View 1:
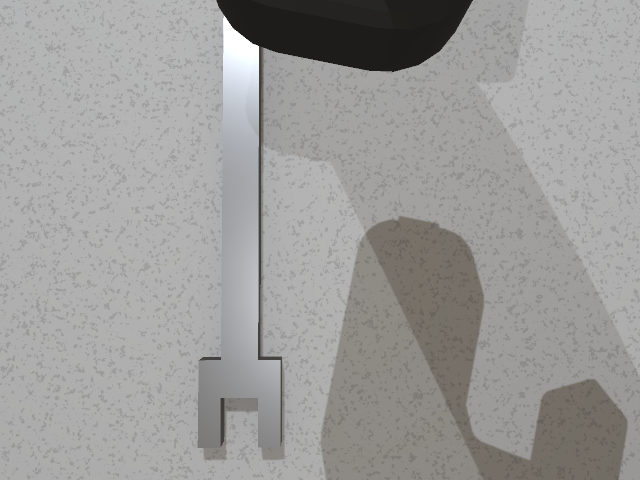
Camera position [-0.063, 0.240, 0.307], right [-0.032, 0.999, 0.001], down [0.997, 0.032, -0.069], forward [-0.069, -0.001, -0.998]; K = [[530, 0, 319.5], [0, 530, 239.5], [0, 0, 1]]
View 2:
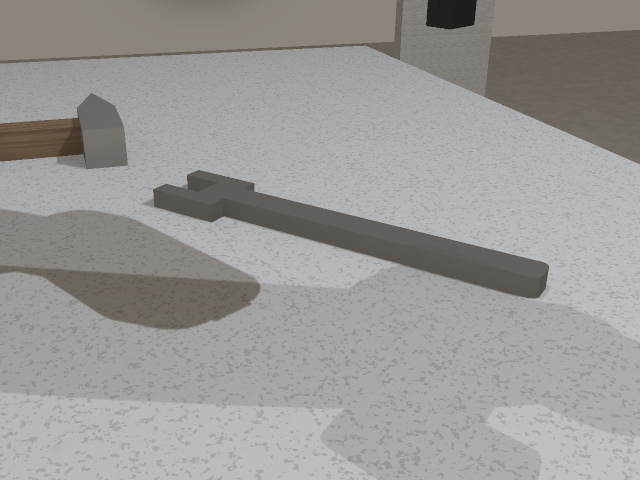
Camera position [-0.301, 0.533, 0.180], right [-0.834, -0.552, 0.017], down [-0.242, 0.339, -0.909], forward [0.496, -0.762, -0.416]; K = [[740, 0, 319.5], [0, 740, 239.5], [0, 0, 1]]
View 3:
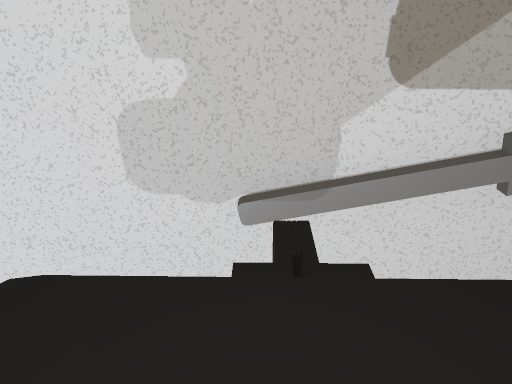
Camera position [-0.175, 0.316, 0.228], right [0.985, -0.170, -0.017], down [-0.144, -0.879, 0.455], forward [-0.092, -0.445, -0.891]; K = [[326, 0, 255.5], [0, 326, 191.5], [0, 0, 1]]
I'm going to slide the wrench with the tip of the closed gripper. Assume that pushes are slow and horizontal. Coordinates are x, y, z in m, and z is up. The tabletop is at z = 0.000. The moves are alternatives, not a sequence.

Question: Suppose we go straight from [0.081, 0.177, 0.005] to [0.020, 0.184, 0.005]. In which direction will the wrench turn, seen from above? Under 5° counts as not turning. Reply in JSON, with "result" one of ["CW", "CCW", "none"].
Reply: {"result": "none"}

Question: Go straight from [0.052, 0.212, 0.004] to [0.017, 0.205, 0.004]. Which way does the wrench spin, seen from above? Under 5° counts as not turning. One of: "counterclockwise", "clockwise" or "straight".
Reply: straight

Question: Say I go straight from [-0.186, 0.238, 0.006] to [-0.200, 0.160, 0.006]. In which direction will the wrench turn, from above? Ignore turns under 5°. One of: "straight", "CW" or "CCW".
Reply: CCW

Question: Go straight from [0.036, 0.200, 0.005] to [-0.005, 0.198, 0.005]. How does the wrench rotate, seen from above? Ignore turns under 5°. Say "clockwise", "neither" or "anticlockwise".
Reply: neither

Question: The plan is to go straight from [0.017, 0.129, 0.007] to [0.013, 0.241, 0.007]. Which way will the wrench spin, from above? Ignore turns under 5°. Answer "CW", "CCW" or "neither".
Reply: CCW

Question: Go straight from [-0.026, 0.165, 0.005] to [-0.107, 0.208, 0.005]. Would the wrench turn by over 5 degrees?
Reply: No
